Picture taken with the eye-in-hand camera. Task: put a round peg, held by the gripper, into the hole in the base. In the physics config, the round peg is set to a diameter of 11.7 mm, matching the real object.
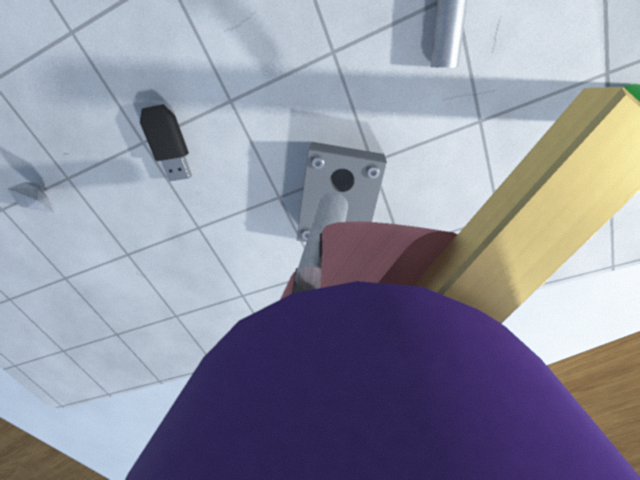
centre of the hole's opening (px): (342, 180)
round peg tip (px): (333, 204)
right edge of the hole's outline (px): (354, 181)
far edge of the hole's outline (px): (341, 192)
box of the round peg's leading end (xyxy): [319, 192, 348, 216]
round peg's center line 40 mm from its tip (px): (316, 271)
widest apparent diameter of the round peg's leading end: 29 px
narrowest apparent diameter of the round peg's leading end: 24 px
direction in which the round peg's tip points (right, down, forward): [0.17, -0.61, 0.78]
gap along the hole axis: 34 mm
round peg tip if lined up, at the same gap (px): (340, 208)
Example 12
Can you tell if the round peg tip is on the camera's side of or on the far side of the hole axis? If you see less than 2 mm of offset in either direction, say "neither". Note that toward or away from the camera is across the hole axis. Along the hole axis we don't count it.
neither
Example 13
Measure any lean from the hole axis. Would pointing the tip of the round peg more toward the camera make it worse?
Yes
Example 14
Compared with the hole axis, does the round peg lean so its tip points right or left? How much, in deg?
right, 5.1 deg
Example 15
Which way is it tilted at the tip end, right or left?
right
